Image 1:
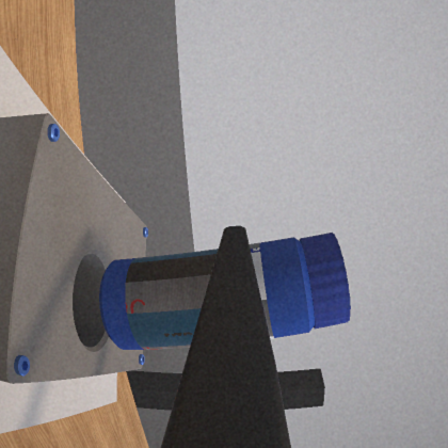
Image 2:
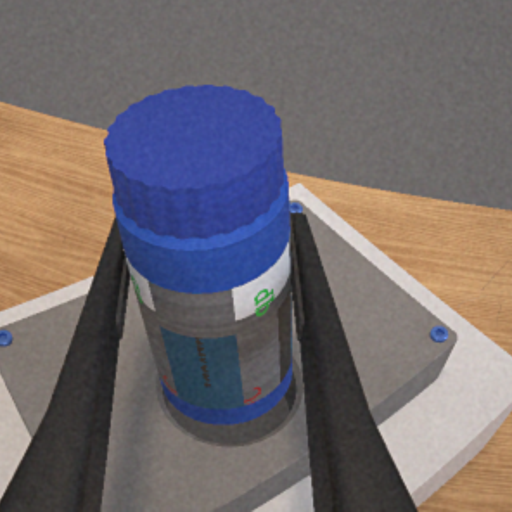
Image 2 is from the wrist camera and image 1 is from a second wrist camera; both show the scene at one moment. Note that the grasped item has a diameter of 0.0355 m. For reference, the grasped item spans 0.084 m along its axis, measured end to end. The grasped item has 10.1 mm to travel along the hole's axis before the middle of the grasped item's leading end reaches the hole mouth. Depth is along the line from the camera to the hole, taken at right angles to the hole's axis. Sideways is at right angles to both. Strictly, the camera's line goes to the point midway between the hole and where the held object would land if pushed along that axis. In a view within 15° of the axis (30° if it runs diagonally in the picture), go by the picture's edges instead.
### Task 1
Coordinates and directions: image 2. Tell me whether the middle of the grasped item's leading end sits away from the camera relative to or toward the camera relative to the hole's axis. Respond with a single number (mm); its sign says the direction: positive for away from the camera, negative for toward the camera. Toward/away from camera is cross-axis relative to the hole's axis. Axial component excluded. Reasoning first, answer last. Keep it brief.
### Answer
Image 2: leading end at (226, 373), hole at (229, 383)
Image 1: leading end at (117, 304), hole at (96, 300)
Let g be the gap along the axis, d the offset away from image 2's camera, and s the offset to the right in image 2
s ≈ -1.0 mm
In image 2 it looks 2.9 mm out along the axis: 0.49 g + 0.87 d = 2.9
In image 1 it looks 8.3 mm out along the axis: 0.92 g + 0.27 d + 0.3 s = 8.3
Solving: g = 10.0 mm, d = -2.3 mm
Answer: -2.3
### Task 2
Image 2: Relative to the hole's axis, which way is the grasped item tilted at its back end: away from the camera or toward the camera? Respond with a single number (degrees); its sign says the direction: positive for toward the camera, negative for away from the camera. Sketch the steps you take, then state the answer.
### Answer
If it were straight, the grasped item would be seen about 30° from end-on
It's seen about 33° from end-on
Its back end leans 33 - 30 = 3° away from the camera, so its leading end points toward the camera
Answer: -3
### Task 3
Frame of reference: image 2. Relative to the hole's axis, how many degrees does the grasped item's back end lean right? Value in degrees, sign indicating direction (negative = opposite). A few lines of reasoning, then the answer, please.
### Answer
Leading end at (226, 373)
50 mm back along its center line: (209, 253)
If it were straight, that would be at (232, 259)
The difference has a component of 23.6 px left
At about 4.61 px/mm, that's 23.6 / 4.61 = 5.1 mm
Its back end leans asin(5.1 / 50) = 6° that way, so its leading end points right
Answer: -6
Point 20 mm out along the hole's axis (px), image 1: (143, 303)
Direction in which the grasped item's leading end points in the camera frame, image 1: [-0.98, 0.17, 0.05]
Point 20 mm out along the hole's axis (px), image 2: (232, 348)
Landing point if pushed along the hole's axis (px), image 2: (225, 390)
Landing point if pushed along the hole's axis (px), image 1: (93, 303)
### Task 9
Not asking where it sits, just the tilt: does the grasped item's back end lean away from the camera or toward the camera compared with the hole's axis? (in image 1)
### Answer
Toward
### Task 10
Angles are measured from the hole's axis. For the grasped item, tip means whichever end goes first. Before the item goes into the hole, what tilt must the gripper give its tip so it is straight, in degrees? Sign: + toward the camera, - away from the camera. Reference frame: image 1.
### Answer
+3°
